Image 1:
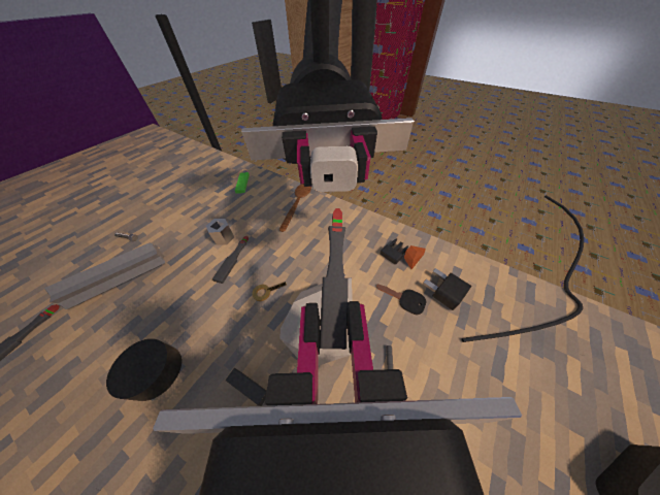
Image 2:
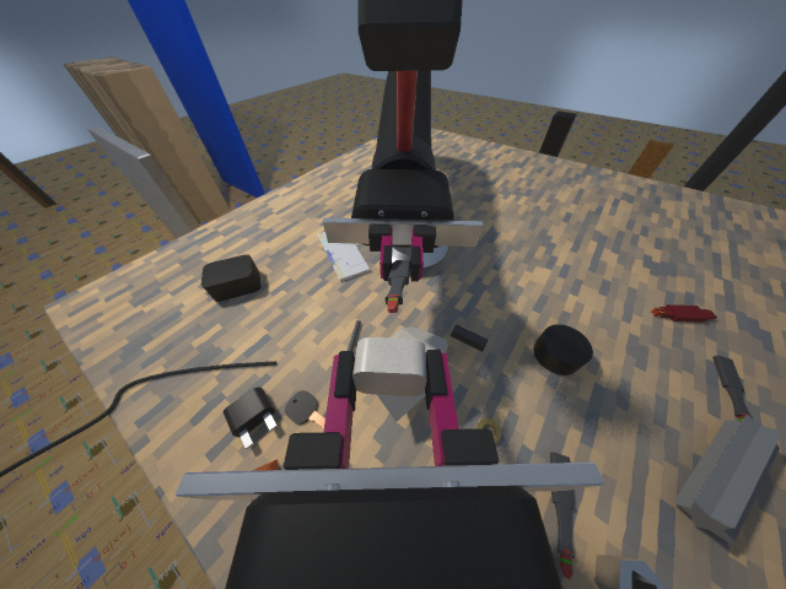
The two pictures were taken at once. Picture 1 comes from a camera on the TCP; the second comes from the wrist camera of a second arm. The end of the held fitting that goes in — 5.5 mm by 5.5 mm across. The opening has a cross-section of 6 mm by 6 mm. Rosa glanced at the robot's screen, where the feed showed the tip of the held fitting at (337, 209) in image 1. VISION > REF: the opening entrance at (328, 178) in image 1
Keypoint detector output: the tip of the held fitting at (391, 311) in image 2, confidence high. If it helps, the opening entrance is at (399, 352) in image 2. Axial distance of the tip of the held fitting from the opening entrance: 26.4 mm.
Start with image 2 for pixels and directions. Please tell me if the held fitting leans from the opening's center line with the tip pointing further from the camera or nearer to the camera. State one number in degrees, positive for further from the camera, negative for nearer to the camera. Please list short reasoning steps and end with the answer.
Tip at (391, 311)
50 mm back along its center line: (399, 276)
If it were straight, that would be at (395, 251)
The difference has a component of 20.9 px further from the camera
At about 1.06 px/mm, that's 20.9 / 1.06 = 19.7 mm
Its tail end leans asin(19.7 / 50) = 23° that way, so its tip points nearer to the camera
=> -23

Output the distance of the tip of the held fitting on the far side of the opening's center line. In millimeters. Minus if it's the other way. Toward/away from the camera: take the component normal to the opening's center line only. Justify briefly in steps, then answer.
Image 2: tip at (391, 311), opening at (399, 352)
Image 1: tip at (337, 209), opening at (328, 178)
Let g be the gap along the axis, d the offset away from image 2's camera, and s the offset to the right in image 2
s ≈ -5.0 mm
In image 2 it looks 21.6 mm out along the axis: 0.88 g - 0.47 d - 0.01 s = 21.6
In image 1 it looks 17.8 mm out along the axis: 0.57 g + 0.82 d + 0.03 s = 17.8
Solving: g = 26.4 mm, d = 3.5 mm
=> 3.5

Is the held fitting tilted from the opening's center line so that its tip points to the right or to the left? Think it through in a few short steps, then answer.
Tip at (391, 311)
50 mm back along its center line: (399, 276)
If it were straight, that would be at (395, 251)
The difference has a component of 5.0 px to the right
At about 1.45 px/mm, that's 5.0 / 1.45 = 3.4 mm
Its tail end leans asin(3.4 / 50) = 4° that way, so its tip points to the left
=> left
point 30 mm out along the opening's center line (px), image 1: (328, 208)
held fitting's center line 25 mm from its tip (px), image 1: (336, 249)
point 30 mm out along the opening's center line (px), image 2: (401, 302)
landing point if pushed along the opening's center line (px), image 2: (388, 355)
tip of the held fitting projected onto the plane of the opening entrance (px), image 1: (336, 182)

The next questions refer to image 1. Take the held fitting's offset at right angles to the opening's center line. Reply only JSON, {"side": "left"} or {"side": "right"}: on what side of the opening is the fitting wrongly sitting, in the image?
{"side": "right"}
